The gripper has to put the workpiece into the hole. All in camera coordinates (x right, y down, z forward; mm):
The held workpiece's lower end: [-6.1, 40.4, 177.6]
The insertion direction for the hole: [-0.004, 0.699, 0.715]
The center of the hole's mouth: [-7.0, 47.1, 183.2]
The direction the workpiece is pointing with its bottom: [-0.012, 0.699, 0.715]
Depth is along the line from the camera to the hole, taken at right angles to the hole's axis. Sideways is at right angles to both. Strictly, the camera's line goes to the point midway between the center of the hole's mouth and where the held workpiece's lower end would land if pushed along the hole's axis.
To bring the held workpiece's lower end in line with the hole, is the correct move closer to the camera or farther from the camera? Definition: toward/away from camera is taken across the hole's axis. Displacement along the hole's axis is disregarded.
closer
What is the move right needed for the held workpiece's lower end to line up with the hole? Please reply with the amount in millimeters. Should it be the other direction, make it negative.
-1
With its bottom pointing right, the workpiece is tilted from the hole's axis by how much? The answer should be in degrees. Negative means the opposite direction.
-0.5
